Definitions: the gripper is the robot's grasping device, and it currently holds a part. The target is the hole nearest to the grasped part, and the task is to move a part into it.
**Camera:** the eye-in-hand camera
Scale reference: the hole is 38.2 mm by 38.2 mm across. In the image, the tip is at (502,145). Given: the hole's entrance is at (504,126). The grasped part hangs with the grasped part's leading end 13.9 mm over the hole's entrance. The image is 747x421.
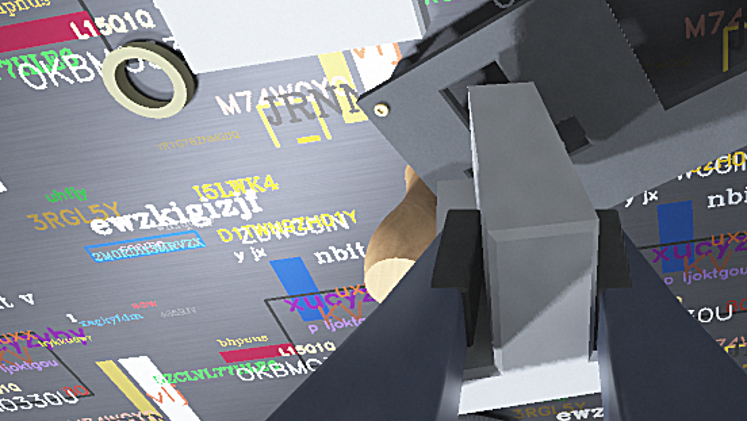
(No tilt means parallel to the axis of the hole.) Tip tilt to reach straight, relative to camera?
7° toward the camera.
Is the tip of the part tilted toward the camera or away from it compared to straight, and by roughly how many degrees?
Away from the camera, 7°
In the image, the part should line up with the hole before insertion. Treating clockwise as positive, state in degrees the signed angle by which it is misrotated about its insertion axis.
+31°
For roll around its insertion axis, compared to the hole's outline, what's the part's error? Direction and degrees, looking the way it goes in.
Clockwise 31°
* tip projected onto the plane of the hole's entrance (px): (505,120)
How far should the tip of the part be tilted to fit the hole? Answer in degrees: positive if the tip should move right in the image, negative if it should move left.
+8°
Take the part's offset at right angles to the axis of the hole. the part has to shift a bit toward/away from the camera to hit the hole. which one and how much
away, 2.0 mm
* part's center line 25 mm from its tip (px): (514,193)
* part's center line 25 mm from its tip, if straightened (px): (497,203)
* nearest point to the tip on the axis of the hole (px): (501,151)
